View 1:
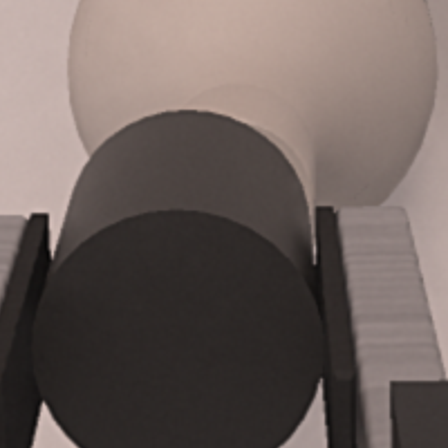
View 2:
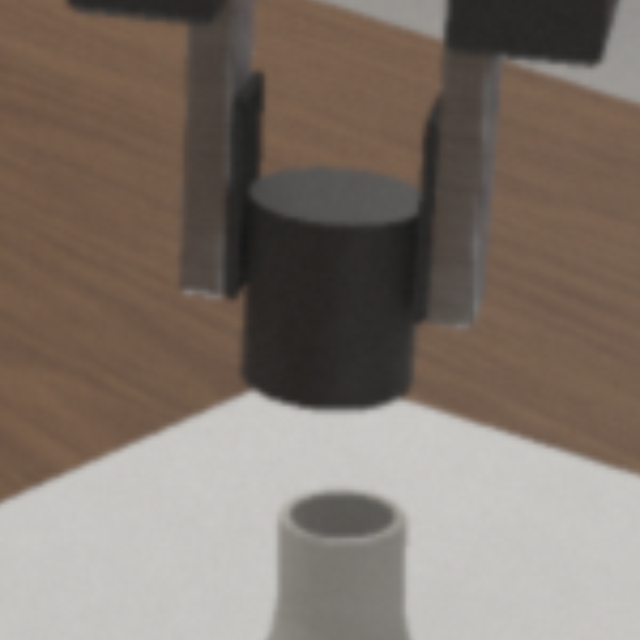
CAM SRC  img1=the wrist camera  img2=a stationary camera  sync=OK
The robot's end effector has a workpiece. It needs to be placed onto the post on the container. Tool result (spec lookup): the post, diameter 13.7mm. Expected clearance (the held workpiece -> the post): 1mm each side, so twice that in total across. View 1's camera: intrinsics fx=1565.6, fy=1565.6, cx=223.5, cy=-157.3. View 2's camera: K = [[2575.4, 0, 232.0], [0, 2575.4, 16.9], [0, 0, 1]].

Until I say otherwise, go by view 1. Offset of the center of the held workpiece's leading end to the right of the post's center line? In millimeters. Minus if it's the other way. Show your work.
Leading end at (188, 225), post at (232, 197)
Gap along the axis ≈ 14.0 mm
Pushed straight on, it lands at (202, 162)
Its miss has a component of 36.3 px to the left
Scale that way ≈ 11.86 px/mm
Offset = 36.3 / 11.86 = 3.1 mm
So: -3.1
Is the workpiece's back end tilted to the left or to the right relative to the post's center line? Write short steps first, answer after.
Leading end at (188, 225)
20 mm back along its center line: (178, 346)
If it were straight, that would be at (163, 346)
The difference has a component of 14.6 px to the right
At about 15.92 px/mm, that's 14.6 / 15.92 = 0.9 mm
Its back end leans asin(0.9 / 20) = 3° that way, so its leading end points to the left
So: right
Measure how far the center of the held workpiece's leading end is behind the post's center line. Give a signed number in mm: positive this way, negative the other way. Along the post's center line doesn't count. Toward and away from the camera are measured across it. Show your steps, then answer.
View 1: leading end at (188, 225), post at (232, 197)
View 2: leading end at (326, 378), post at (342, 515)
Let g be the gap along the axis, d the offset away from view 1's camera, and s the offset to the right in view 1
s ≈ -3.1 mm
In view 1 it looks 2.6 mm out along the axis: 0.36 g + 0.93 d + 0.03 s = 2.6
In view 2 it looks 14.1 mm out along the axis: 0.91 g - 0.4 d - 0.15 s = 14.1
Solving: g = 13.9 mm, d = -2.5 mm
So: -2.5
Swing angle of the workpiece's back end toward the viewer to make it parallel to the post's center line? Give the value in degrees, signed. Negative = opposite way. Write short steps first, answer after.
If it were straight, the workpiece would be seen about 22° from end-on
It's seen about 22° from end-on
Its back end leans 22 - 22 = 0°
So: 0
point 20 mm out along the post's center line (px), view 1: (218, 298)
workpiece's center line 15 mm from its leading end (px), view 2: (335, 244)
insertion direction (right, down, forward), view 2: [-0.01, 0.97, 0.25]
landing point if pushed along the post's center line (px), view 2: (324, 500)
